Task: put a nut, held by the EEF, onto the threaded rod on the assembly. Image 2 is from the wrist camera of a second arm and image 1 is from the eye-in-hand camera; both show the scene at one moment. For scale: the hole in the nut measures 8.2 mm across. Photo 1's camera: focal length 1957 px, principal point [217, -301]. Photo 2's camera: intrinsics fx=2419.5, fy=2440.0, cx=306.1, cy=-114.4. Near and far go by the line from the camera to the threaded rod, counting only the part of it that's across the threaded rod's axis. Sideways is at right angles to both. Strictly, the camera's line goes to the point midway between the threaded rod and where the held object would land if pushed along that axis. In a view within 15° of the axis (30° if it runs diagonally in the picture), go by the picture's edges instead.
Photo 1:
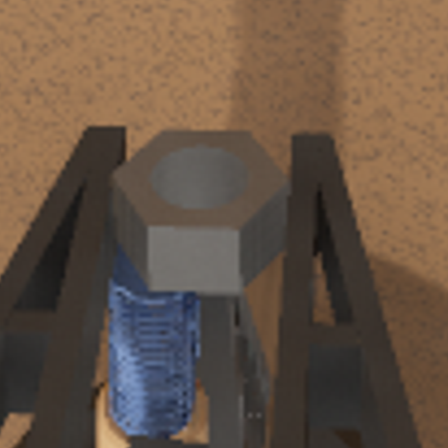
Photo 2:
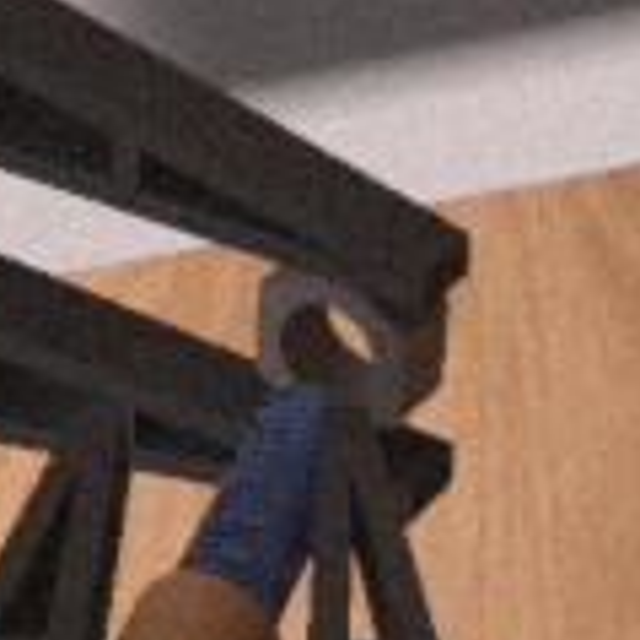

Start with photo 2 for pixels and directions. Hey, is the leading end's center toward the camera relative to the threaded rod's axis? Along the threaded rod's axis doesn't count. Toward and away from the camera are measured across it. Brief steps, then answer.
Photo 2: leading end at [326, 354], threaded rod at [312, 426]
Photo 1: leading end at [201, 242], threaded rod at [154, 262]
Let g be the gap along the axis, d the offset away from photo 2's camera, and s the offset to the right in photo 2
s ≈ -1.5 mm
In photo 2 it looks 5.0 mm out along the axis: 0.65 g - 0.76 d = 5.0
In photo 1 it looks 4.0 mm across the axis (right is positive): -0.96 d - 0.27 s = 4.0
Solving: g = 3.3 mm, d = -3.7 mm
Final answer: Yes
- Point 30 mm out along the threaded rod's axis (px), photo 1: [157, 26]
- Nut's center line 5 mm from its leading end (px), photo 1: [200, 194]
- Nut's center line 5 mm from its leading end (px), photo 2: [360, 324]
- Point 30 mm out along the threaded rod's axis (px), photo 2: [419, 212]
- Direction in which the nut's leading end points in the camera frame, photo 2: [-0.53, 0.30, -0.79]
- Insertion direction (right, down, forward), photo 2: [-0.30, 0.40, -0.86]
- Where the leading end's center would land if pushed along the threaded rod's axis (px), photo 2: [312, 381]
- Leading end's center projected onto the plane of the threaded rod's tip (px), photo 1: [200, 266]
